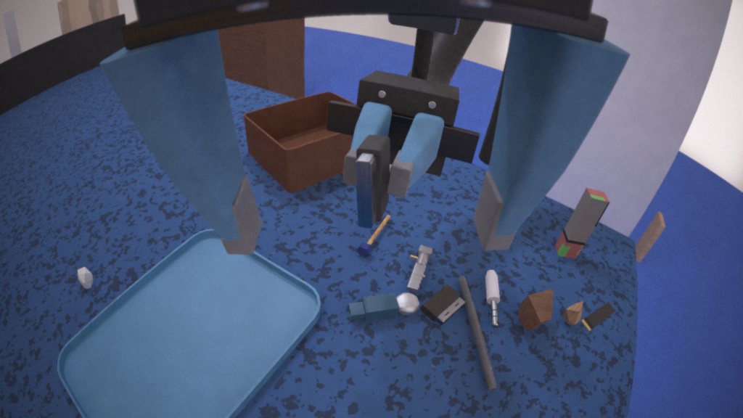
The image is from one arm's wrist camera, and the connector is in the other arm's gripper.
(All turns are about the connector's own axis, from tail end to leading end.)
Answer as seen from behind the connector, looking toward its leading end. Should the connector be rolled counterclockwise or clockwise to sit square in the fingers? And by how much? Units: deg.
counterclockwise, 8°

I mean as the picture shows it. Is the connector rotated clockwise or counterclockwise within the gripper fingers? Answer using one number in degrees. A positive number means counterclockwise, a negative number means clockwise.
8
